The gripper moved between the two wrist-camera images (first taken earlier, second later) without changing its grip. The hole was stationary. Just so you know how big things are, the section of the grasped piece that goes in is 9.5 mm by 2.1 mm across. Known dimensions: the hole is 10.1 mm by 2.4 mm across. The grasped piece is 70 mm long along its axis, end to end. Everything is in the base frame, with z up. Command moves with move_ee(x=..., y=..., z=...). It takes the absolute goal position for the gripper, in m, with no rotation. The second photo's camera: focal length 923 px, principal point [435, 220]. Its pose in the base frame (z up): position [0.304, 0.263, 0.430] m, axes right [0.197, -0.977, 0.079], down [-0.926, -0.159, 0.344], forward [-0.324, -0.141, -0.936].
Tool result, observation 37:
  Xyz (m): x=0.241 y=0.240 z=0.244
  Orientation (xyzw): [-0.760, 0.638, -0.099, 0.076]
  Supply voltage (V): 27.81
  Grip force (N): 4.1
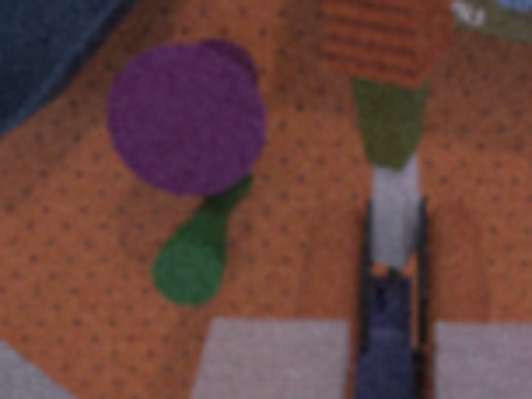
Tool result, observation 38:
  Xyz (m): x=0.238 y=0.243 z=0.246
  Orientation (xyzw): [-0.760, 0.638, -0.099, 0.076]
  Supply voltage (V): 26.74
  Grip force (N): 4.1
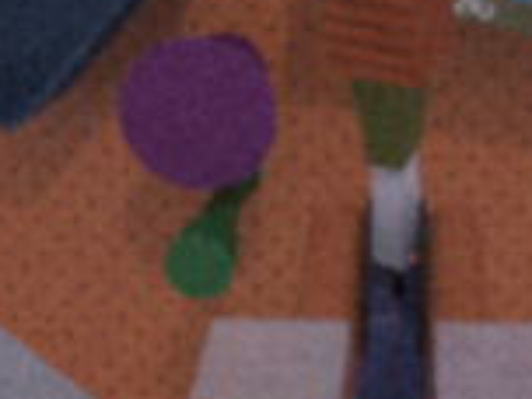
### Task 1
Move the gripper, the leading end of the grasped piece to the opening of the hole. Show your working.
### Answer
Now at x=0.238 y=0.243 z=0.246
Move by x=-0.004 y=-0.001 z=0.001
x: 0.238 - 0.004 = 0.234
y: 0.243 - 0.001 = 0.242
z: 0.246 + 0.001 = 0.247
Final answer: move_ee(x=0.234, y=0.242, z=0.247)
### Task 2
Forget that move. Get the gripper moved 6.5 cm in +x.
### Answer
move_ee(x=0.303, y=0.243, z=0.246)
